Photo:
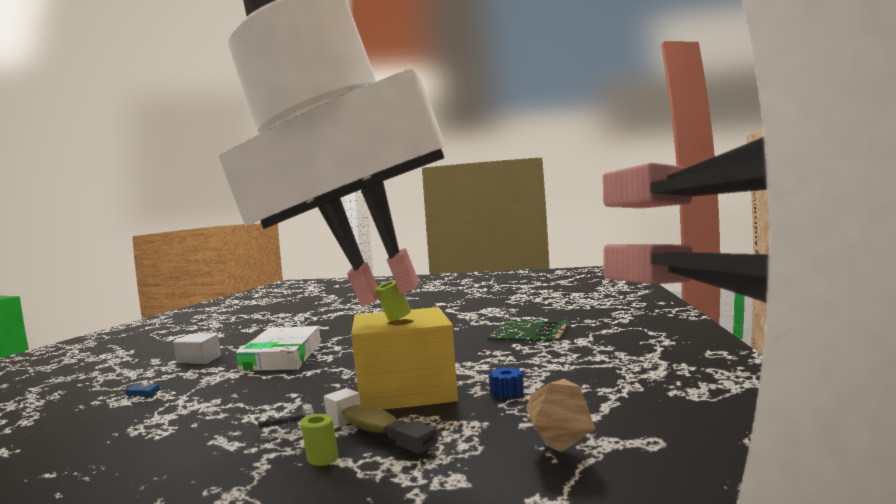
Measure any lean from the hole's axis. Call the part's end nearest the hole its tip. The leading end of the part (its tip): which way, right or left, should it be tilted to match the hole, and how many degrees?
Left, 17°

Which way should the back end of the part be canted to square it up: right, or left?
It should be canted right.

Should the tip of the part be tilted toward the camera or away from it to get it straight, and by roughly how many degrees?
Toward the camera, 7°
